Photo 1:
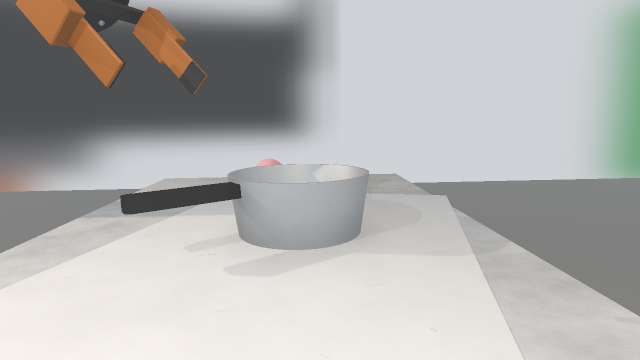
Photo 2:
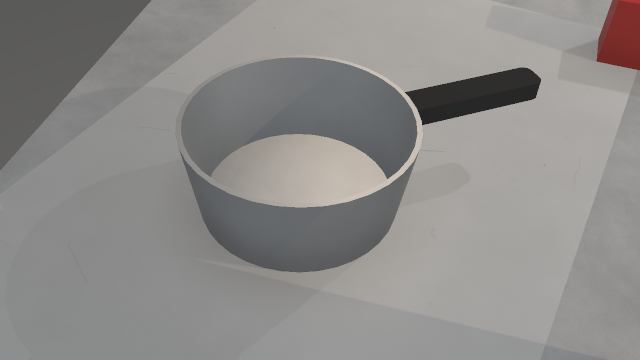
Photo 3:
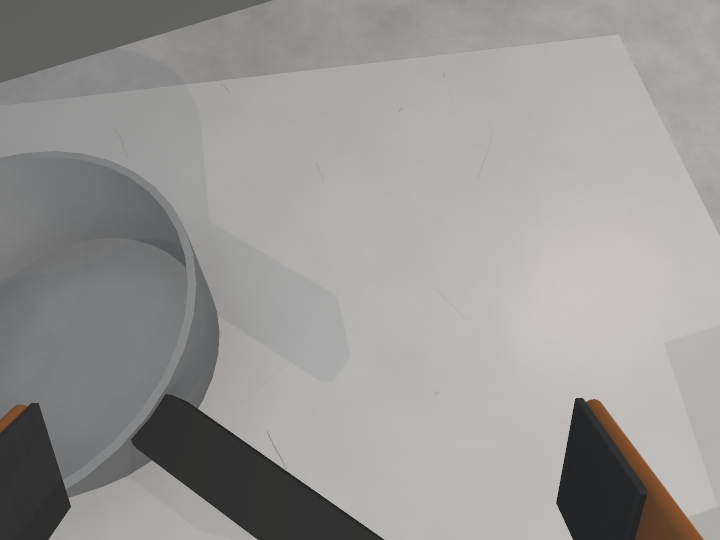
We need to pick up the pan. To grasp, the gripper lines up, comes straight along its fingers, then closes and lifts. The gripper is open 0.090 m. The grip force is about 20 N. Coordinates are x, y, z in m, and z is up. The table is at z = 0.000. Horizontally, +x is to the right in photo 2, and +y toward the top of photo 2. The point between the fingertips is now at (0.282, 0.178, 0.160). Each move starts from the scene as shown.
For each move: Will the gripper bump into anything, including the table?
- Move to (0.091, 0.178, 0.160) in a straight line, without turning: No.
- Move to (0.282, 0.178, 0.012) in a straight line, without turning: Yes.
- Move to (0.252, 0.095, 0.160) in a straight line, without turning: No.
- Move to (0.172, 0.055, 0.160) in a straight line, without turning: No.
